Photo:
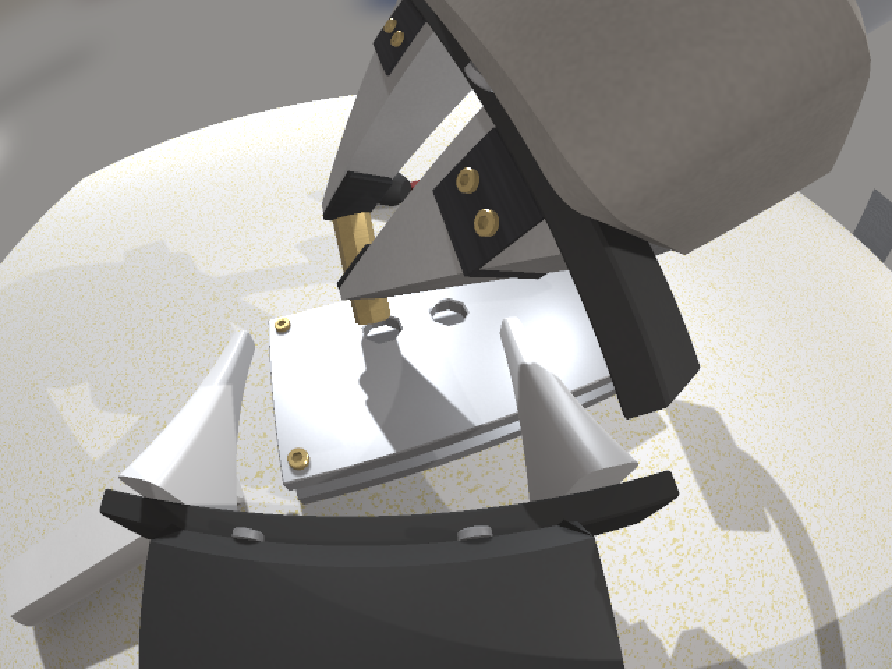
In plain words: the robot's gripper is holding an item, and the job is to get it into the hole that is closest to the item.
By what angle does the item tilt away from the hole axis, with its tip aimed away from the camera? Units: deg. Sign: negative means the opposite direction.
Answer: -31
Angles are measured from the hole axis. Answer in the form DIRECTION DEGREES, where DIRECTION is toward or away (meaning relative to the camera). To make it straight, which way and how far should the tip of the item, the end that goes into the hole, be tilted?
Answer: away 31
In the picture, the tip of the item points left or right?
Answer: right
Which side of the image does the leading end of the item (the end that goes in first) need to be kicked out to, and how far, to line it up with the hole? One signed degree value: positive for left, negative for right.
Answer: 5°
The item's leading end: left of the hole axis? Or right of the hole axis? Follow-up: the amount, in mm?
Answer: left, 2 mm
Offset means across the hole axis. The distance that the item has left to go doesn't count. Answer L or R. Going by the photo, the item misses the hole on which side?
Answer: L
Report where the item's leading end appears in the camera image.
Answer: [373, 319]
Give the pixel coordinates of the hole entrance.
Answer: [381, 328]
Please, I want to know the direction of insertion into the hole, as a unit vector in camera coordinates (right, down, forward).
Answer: [-0.03, 0.69, 0.72]
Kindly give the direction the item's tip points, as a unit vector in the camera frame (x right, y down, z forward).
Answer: [0.17, 0.94, 0.29]
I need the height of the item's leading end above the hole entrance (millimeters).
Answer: 5 mm
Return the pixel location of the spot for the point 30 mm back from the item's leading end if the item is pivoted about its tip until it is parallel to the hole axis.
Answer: [362, 236]
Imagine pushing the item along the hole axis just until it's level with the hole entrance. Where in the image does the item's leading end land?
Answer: [374, 329]
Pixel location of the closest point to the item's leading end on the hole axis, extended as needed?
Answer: [380, 317]
